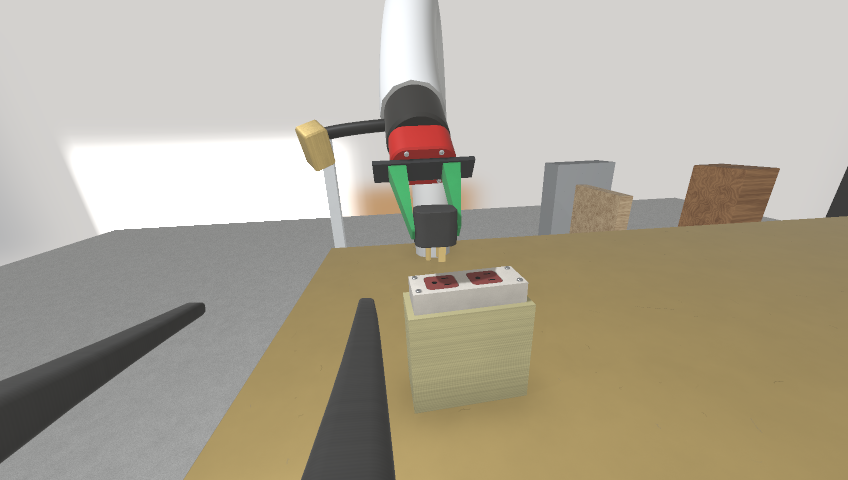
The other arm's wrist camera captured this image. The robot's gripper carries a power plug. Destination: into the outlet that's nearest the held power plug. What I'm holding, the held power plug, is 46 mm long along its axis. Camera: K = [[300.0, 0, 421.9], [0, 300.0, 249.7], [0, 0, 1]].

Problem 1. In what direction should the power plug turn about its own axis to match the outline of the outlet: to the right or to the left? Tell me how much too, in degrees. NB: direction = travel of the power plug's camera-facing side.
Right, 2°
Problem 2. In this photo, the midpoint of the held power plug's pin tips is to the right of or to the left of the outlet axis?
Left
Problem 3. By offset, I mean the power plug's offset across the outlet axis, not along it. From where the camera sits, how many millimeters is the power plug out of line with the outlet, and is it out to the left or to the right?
4.7 mm, to the left
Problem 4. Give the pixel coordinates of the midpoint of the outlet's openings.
(440, 281)
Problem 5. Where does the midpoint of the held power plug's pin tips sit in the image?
(434, 259)
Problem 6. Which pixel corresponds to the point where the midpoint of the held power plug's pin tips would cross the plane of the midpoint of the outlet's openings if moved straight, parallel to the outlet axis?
(435, 281)
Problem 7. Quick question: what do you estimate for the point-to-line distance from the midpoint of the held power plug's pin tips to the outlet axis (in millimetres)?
4.7 mm
